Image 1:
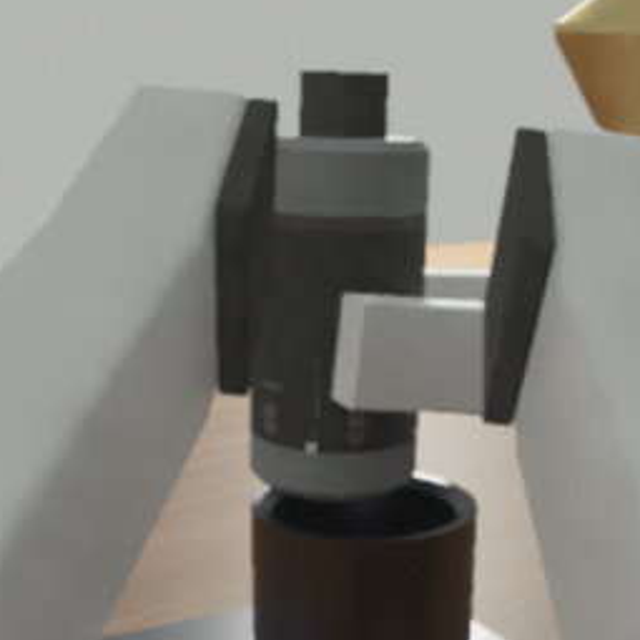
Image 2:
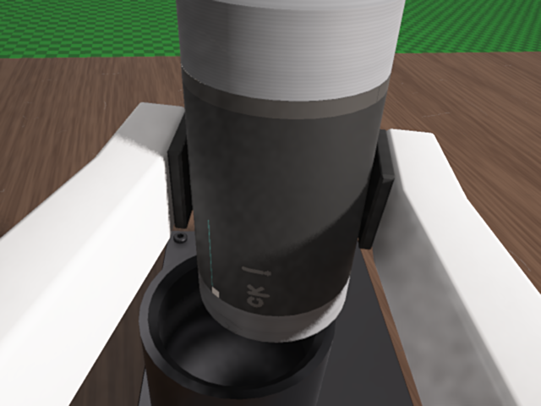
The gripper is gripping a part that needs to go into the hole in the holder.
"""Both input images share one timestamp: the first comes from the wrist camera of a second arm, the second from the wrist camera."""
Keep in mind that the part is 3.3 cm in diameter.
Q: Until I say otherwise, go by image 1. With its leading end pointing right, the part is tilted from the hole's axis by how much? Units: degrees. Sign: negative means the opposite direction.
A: -1.2
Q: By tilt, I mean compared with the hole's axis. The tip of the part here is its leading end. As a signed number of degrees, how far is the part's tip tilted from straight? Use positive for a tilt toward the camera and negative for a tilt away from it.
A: -2.1°
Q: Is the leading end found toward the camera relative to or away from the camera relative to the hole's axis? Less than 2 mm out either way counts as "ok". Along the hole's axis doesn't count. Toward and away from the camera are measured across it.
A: away
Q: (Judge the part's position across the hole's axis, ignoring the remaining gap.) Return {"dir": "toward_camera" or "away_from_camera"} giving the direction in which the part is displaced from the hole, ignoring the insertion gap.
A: {"dir": "away_from_camera"}
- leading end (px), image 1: (332, 474)
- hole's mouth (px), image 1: (364, 501)
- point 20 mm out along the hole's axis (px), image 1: (365, 401)
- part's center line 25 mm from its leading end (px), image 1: (336, 351)
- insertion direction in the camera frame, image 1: [-0.01, 0.99, 0.16]
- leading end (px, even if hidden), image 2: (272, 286)
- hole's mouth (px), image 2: (239, 307)
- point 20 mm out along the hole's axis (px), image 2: (242, 241)
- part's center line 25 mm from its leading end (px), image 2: (277, 198)
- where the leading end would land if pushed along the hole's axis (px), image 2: (271, 298)
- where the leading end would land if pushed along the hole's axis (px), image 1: (332, 493)
